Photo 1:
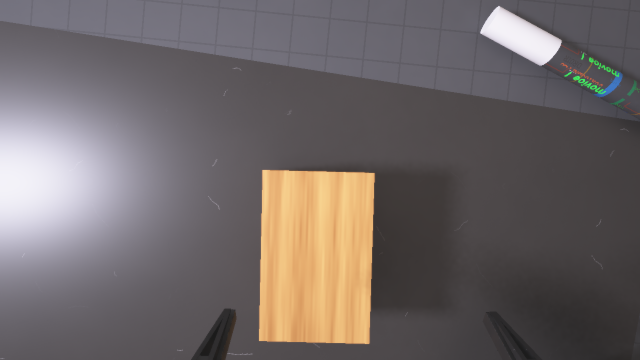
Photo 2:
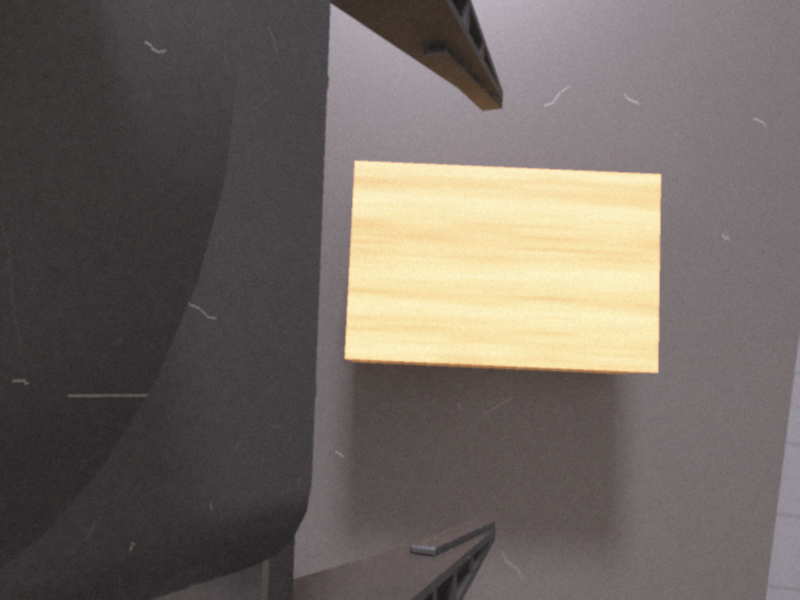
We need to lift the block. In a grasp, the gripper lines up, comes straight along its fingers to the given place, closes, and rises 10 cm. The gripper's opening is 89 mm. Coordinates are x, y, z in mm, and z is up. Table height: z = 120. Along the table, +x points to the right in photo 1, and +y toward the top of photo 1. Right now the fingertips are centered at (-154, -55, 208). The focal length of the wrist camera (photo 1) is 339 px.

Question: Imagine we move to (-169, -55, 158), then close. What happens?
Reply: It's held firmly, and lifts cleanly.
